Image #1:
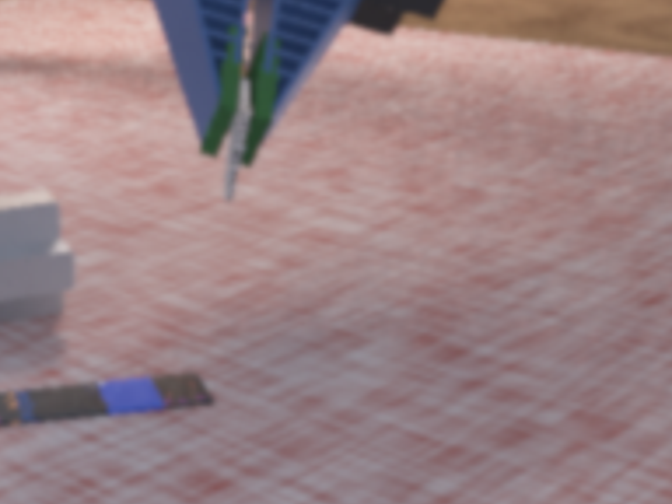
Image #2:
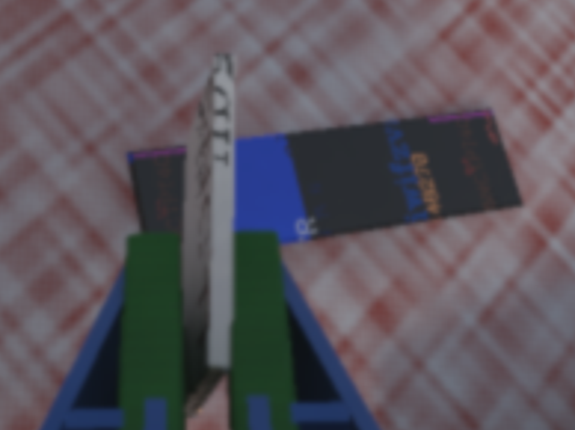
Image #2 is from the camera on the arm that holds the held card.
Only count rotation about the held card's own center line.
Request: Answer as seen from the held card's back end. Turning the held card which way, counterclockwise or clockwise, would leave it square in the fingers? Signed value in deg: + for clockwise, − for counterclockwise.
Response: -9
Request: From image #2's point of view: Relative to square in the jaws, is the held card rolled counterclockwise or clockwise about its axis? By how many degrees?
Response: clockwise, 9°
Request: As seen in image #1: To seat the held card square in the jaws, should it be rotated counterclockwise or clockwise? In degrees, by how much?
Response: clockwise, 9°
